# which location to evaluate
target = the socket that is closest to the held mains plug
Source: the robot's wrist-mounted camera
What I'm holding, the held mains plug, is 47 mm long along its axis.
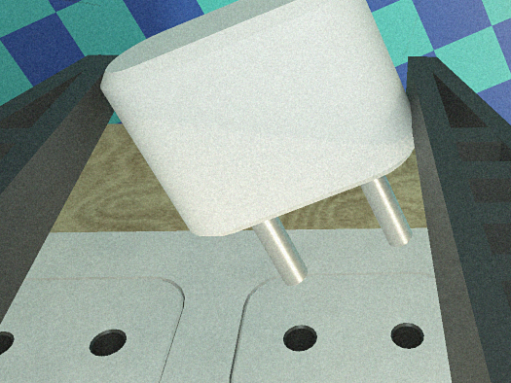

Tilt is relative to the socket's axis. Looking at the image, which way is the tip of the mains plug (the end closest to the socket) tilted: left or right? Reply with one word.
right
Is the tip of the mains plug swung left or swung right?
It's swung right.
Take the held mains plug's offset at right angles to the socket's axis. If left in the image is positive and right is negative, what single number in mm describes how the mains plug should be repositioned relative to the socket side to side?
-1.1 mm
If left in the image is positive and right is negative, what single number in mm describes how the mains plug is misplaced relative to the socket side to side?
+1.1 mm
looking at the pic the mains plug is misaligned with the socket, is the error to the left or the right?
to the left
